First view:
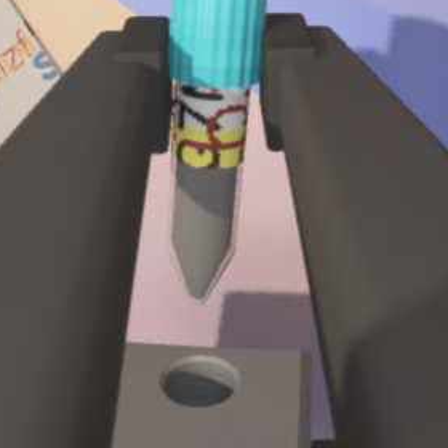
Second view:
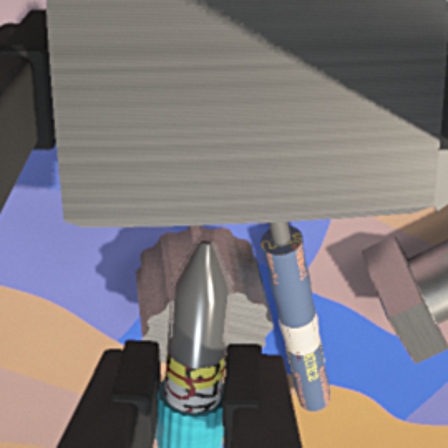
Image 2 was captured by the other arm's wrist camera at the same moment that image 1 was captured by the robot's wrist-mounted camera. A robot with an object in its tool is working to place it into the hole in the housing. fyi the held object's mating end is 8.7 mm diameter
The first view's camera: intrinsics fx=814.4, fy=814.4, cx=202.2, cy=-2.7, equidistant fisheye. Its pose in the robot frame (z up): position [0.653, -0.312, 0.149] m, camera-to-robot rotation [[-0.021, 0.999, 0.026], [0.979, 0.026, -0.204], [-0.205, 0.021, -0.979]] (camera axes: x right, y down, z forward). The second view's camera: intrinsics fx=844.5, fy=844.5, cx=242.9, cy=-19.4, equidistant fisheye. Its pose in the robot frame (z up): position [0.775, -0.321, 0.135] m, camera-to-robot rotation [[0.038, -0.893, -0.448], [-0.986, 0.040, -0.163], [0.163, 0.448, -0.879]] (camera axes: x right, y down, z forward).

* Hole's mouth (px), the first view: x=199, y=380
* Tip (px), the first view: x=196, y=300
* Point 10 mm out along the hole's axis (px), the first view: x=197, y=324
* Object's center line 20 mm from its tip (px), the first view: x=207, y=157
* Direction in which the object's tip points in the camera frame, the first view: [-0.07, 0.98, 0.17]
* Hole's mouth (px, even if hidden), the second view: x=204, y=142
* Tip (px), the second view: x=205, y=239
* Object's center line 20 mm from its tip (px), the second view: x=196, y=346
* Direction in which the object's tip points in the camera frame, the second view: [0.09, -0.94, -0.31]
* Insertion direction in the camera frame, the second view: [0.00, -0.97, -0.23]
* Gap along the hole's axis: 14.3 mm
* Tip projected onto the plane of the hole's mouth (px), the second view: x=203, y=143
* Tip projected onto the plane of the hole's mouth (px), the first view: x=199, y=382

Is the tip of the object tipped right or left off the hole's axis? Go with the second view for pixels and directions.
Right

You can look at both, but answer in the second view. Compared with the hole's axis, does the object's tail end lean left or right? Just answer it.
Left

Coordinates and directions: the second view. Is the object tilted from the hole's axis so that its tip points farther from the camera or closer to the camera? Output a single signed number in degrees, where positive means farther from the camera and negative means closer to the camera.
-5.3

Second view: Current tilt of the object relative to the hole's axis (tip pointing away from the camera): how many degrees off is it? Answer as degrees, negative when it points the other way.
-5.3

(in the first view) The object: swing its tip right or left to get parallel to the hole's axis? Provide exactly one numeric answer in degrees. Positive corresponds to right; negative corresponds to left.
5.6

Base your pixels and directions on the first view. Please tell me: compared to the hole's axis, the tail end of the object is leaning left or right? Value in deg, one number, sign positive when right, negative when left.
5.6
